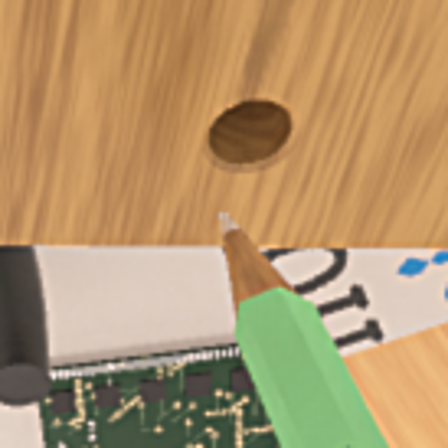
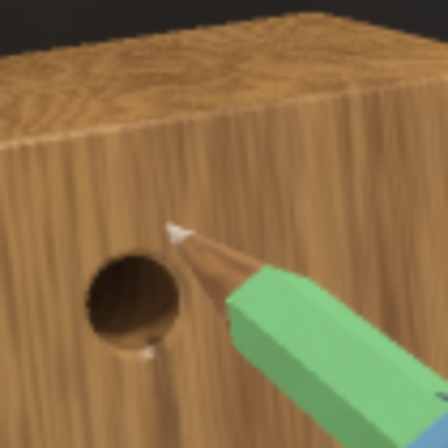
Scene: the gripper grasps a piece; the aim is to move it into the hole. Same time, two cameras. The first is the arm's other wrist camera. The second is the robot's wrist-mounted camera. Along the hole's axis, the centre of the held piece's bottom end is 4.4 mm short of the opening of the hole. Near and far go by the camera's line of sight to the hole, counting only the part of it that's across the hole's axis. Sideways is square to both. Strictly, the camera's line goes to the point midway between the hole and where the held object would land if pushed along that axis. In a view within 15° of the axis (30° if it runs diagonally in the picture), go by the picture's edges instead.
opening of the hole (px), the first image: (251, 136)
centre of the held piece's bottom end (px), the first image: (223, 214)
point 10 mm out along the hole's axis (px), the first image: (276, 186)
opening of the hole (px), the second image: (136, 305)
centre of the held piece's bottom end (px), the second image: (169, 228)
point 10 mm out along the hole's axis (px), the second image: (173, 336)
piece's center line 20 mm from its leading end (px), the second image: (265, 307)
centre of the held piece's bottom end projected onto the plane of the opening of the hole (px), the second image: (152, 217)
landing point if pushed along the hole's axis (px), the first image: (213, 192)

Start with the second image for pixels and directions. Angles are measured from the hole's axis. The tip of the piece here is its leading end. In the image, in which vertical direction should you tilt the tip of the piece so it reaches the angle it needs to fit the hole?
Down

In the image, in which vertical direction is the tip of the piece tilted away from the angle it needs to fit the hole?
Up

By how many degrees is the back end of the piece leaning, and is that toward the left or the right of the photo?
3°, toward the right.

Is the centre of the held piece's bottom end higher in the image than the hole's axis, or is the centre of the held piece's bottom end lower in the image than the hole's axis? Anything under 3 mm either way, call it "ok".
higher

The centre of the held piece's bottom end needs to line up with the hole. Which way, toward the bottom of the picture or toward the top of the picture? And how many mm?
9 mm down
